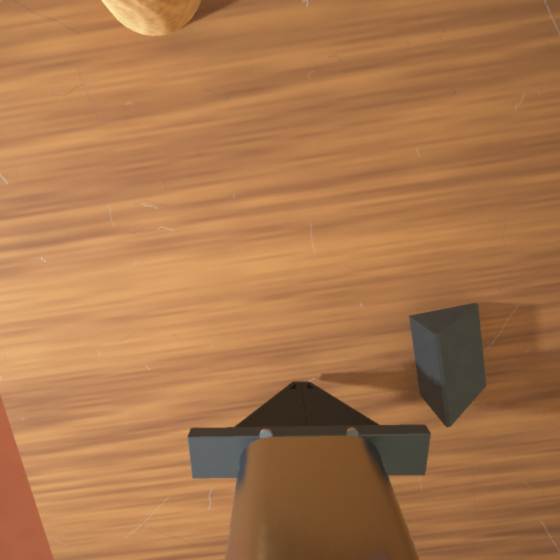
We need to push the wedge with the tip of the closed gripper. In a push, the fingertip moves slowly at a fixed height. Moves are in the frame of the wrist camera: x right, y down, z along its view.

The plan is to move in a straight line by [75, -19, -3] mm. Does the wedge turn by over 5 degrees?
Yes.

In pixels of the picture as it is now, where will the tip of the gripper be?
[440, 352]

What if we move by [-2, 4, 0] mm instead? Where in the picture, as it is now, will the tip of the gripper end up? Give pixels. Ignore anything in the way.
[296, 392]

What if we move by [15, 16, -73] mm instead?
[361, 508]

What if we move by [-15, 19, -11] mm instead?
[273, 429]
